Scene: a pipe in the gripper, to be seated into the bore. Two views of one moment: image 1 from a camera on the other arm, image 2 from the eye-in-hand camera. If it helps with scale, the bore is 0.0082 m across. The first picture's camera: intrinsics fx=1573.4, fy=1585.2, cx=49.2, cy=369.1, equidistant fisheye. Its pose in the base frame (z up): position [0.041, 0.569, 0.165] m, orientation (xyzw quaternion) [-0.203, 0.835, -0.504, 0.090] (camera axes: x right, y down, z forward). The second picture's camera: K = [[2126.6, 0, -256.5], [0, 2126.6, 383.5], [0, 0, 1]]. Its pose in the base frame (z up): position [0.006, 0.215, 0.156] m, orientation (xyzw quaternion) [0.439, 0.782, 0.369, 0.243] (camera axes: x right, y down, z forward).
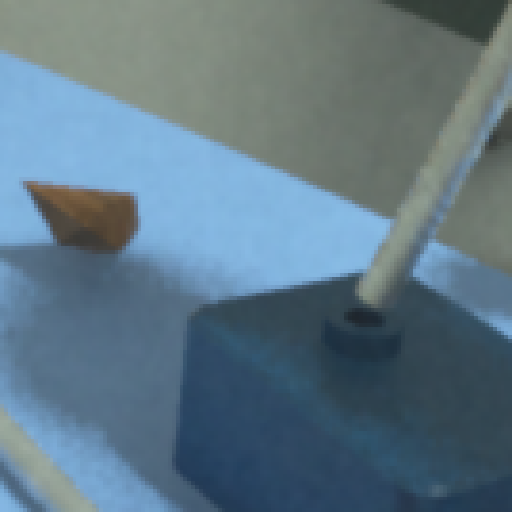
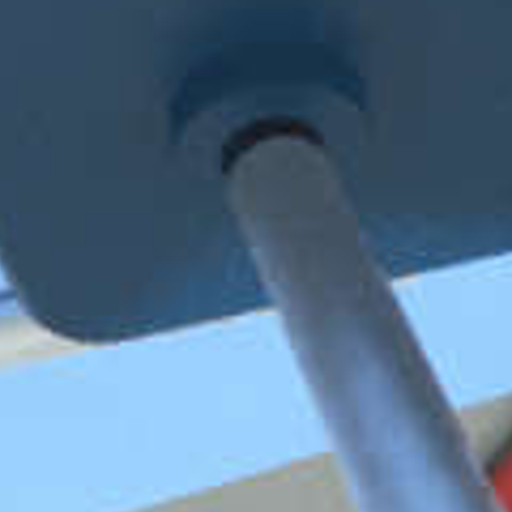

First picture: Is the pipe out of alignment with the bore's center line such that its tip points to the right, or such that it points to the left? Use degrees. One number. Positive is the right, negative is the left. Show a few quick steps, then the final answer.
Tip at (374, 298)
50 mm back along its center line: (502, 66)
If it were straight, that would be at (412, 40)
The difference has a component of 92.9 px to the right
At about 5.65 px/mm, that's 92.9 / 5.65 = 16.4 mm
Its back end leans asin(16.4 / 50) = 19° that way, so its tip points to the left
Answer: -19
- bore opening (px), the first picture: (365, 318)
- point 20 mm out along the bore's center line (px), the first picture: (380, 219)
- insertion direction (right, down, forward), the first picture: [-0.05, 0.88, 0.48]
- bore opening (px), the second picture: (272, 154)
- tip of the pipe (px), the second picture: (279, 182)
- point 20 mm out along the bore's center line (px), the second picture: (299, 355)
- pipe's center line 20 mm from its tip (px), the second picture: (341, 318)
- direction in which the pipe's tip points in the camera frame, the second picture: [0.00, -0.55, 0.84]
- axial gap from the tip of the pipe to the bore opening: 4.1 mm
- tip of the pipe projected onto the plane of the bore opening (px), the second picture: (274, 143)
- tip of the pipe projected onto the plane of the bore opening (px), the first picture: (371, 318)
